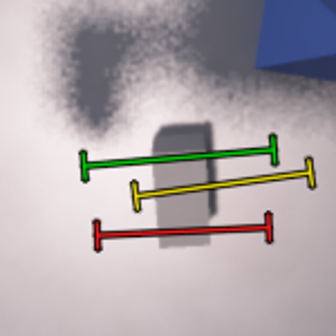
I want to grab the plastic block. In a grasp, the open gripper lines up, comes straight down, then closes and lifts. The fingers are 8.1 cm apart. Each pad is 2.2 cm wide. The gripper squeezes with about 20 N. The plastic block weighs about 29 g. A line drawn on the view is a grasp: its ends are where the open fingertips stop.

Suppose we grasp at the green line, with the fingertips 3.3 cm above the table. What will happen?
The fingers miss it, and close on air.
